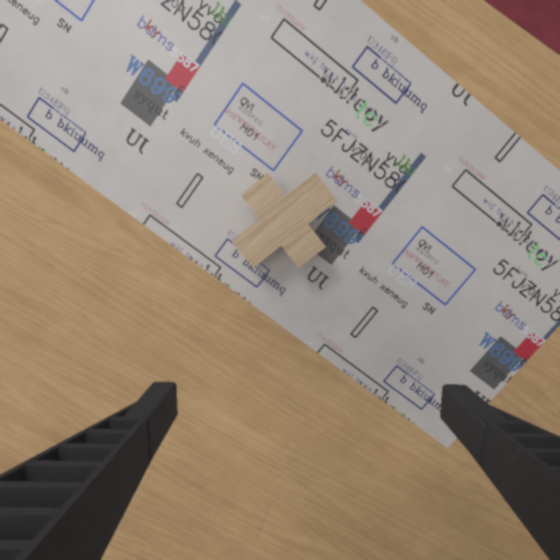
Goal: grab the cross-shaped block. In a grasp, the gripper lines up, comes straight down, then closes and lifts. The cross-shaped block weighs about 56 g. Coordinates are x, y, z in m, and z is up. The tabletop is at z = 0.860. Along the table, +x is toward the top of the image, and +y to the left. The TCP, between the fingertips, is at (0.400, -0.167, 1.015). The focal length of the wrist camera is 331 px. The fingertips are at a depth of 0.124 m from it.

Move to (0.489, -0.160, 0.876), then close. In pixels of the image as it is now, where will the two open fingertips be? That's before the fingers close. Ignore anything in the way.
(220, 196) and (351, 196)

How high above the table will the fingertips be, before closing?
0.016 m

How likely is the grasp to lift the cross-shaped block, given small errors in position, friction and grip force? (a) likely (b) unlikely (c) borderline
a
